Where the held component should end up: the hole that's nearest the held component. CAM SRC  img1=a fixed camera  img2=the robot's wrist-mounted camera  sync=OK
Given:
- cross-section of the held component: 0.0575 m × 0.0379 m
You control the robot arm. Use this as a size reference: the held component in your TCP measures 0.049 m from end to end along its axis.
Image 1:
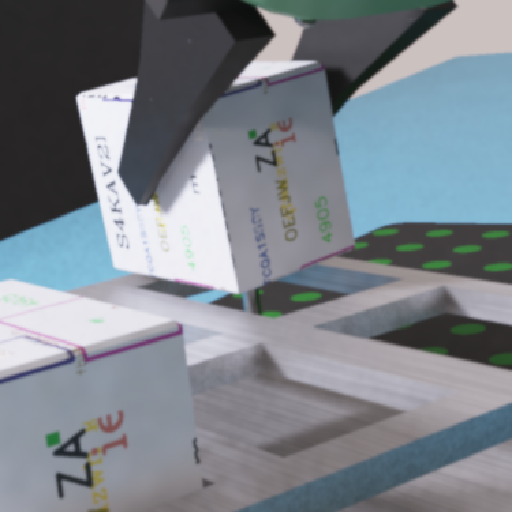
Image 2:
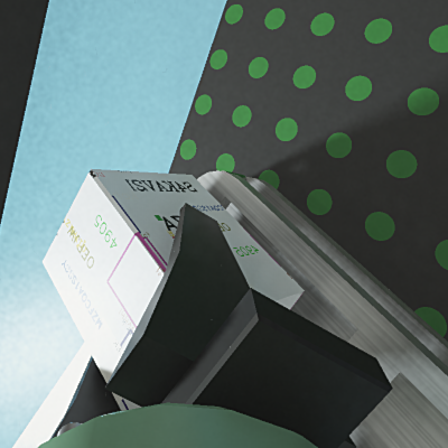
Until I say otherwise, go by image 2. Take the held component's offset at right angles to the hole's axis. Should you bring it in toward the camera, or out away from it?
In toward the camera

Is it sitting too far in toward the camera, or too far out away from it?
Too far out away from it

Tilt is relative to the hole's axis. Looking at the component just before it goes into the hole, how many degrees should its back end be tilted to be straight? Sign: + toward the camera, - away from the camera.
+4.1°

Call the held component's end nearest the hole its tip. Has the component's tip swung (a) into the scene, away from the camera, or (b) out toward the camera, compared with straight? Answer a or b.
b

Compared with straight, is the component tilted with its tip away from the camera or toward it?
It's tilted with its tip toward the camera.

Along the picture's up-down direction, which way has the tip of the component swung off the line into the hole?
Upward

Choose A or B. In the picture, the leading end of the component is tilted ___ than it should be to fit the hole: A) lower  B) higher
B

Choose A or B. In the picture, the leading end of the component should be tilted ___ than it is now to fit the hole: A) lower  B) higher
A

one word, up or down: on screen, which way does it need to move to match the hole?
down

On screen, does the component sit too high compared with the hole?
Yes
